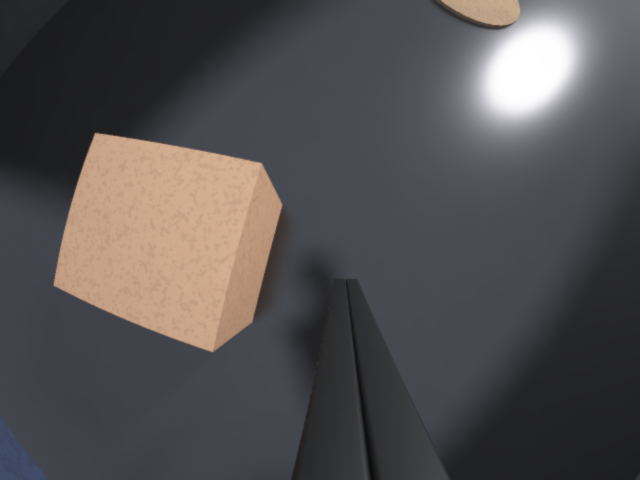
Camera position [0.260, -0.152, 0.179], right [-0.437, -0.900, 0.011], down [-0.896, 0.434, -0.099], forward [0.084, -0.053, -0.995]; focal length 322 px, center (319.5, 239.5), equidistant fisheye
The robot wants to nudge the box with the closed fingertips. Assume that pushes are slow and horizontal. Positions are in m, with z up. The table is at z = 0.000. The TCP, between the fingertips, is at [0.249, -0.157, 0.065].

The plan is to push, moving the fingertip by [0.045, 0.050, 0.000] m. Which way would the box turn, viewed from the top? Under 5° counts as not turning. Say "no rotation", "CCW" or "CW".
no rotation

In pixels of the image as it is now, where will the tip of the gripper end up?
[172, 241]

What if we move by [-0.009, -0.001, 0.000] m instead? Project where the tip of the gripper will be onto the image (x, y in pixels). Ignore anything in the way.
[357, 313]

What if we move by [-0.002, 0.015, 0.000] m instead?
[307, 316]
